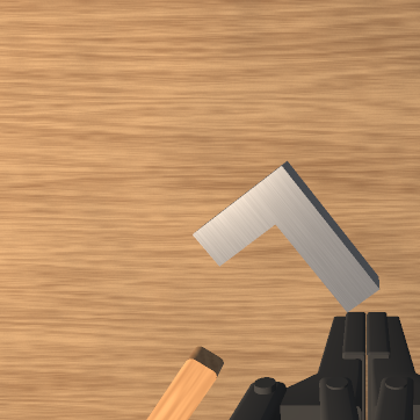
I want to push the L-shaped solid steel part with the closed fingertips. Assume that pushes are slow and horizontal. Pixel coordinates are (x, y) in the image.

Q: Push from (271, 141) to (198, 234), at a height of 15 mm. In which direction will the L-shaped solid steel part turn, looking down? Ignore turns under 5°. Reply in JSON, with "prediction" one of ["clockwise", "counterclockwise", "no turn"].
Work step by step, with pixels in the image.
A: In the image, it goes mostly down.
The center of mass is at (292, 232).
The push's line passes left of the center of mass.
Pushing down, left of the center of mass, turns it counterclockwise.
Answer: {"prediction": "counterclockwise"}
